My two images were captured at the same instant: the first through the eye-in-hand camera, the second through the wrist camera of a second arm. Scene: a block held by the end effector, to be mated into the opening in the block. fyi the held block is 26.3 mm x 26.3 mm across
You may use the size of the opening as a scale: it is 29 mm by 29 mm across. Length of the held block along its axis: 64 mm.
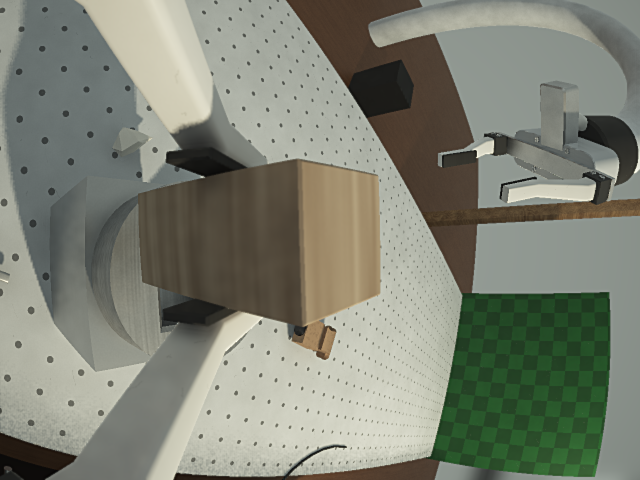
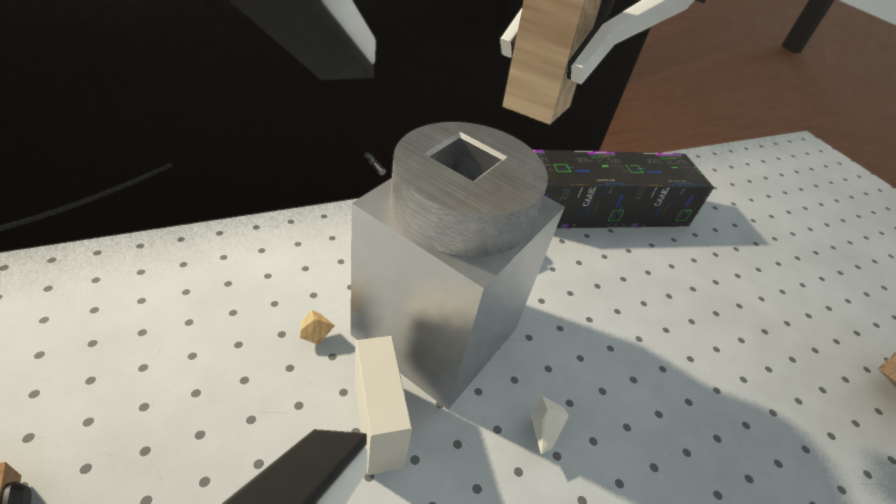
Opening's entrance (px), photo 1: (191, 289)
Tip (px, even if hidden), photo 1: (176, 235)
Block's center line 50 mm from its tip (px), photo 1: (292, 237)
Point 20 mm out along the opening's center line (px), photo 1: (218, 294)
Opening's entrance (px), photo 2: (466, 155)
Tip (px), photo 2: (536, 107)
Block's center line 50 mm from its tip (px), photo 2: (562, 2)
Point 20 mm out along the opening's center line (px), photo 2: (472, 122)
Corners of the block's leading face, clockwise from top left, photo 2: (503, 107), (525, 91), (568, 107), (549, 124)
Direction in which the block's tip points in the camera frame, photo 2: [-0.11, 0.73, 0.67]
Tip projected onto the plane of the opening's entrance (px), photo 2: (522, 155)
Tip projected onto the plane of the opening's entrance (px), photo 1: (140, 238)

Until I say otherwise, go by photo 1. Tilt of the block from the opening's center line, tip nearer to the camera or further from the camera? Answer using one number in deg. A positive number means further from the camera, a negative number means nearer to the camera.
0.7

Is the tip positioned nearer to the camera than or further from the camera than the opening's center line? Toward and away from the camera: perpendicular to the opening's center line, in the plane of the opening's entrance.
Nearer

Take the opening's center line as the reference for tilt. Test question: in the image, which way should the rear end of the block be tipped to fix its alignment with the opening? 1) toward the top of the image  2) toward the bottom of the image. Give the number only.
1

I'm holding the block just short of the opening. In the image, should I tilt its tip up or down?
Down

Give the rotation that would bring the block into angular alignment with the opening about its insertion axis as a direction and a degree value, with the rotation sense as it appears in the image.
clockwise 4.1 deg

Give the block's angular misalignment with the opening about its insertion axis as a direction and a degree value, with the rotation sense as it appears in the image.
anticlockwise 4.1 deg

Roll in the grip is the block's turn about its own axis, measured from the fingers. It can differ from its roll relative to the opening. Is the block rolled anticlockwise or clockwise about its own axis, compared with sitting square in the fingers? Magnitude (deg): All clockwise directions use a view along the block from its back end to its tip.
Anticlockwise, 4.1°

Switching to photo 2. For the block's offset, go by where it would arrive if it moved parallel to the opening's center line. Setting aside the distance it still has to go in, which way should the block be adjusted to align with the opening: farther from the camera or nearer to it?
Nearer

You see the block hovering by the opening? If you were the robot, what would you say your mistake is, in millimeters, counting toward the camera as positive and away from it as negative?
-12.4 mm

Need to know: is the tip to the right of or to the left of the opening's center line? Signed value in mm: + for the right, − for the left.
29.7

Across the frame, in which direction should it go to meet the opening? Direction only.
left

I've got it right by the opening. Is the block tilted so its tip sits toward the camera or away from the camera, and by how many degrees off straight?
Tip toward the camera, 2.1°

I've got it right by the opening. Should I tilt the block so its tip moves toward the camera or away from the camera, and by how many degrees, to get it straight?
Tip away from the camera, 2.1°
